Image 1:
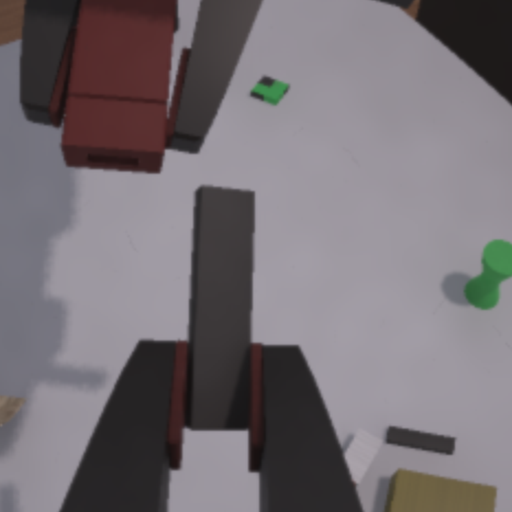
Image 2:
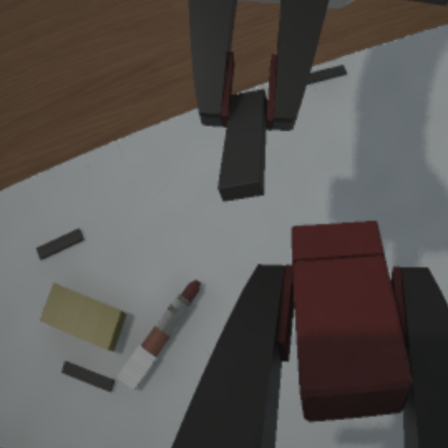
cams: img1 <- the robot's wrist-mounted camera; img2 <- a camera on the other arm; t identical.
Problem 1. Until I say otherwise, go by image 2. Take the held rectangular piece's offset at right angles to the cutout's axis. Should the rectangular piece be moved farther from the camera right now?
Yes
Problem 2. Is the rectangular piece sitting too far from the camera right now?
No
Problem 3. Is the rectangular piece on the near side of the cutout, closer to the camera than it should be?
Yes
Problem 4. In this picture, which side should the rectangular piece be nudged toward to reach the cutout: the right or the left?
It should be nudged toward the right.
